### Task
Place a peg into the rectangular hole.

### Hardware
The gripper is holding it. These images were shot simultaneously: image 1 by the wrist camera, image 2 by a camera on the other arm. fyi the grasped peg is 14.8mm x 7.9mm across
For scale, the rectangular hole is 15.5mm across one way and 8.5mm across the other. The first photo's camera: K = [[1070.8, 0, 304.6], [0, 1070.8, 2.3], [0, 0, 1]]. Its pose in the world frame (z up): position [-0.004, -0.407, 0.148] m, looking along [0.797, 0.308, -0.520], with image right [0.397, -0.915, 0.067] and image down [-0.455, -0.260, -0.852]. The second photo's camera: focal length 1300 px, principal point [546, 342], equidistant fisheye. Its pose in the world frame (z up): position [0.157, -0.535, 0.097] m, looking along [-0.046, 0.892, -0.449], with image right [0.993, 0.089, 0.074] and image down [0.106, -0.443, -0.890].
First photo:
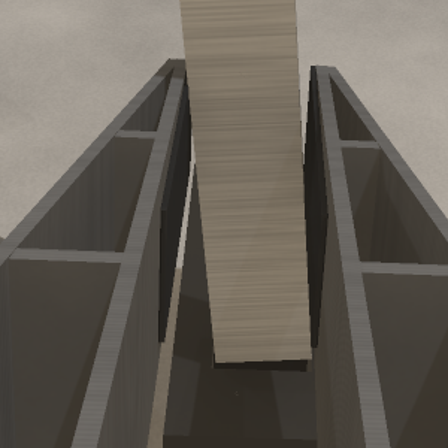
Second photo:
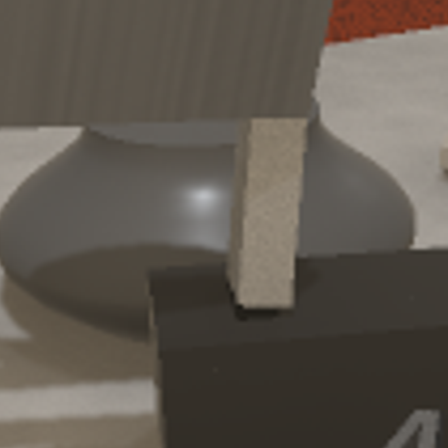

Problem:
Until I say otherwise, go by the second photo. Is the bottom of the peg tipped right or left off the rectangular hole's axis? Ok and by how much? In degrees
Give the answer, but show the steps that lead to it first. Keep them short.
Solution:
Bottom at [258, 289]
20 mm back along its center line: [267, 161]
If it were straight, that would be at [256, 165]
The difference has a component of 11.6 px right
At about 6.8 px/mm, that's 11.6 / 6.8 = 1.7 mm
Its top leans asin(1.7 / 20) = 5° that way, so its bottom points left
Answer: 5° left
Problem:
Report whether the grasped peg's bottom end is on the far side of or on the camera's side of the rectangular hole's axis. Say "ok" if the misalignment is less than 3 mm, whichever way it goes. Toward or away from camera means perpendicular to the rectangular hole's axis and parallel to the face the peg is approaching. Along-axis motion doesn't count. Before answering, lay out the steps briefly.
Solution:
The second photo: bottom at [258, 289], rectangular hole at [258, 296]
The first photo: bottom at [264, 342], rectangular hole at [262, 348]
Let g be the gap along the axis, d the offset away from the second photo's camera, and s the offset to the right in the second photo
s ≈ 0.0 mm
In the second photo it looks 1.1 mm out along the axis: 0.91 g + 0.42 d = 1.1
In the first photo it looks 0.2 mm across the axis (right is positive): -1.0 d + 0.09 s = 0.2
Solving: g = 1.3 mm, d = -0.2 mm
Answer: ok
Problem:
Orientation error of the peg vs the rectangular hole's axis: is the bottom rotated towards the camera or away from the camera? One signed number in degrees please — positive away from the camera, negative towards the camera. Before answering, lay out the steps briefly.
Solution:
If it were straight, the peg would be seen about 65° from end-on
It's seen about 72° from end-on
Its top leans 72 - 65 = 7° away from the camera, so its bottom points towards the camera
Answer: -7
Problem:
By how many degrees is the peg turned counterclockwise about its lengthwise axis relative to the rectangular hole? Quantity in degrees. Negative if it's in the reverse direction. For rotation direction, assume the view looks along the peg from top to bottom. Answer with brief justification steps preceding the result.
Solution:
Across its bottom, its midline runs from [232, 289] to [283, 290]
Matched to the rectangular hole, that would run from [232, 289] to [283, 290]
So it's rolled about 0°
Answer: 0
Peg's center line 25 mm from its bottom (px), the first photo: [254, 213]
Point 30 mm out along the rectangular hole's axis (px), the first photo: [272, 204]
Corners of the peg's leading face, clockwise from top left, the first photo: [218, 326], [310, 323], [311, 359], [215, 362]
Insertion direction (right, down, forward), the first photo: [-0.07, 0.85, 0.52]
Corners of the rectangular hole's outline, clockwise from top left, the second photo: [225, 278], [278, 274], [293, 316], [236, 321]
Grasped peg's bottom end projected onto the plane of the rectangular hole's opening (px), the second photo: [258, 297]
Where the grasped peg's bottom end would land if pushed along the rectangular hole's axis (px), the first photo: [263, 348]
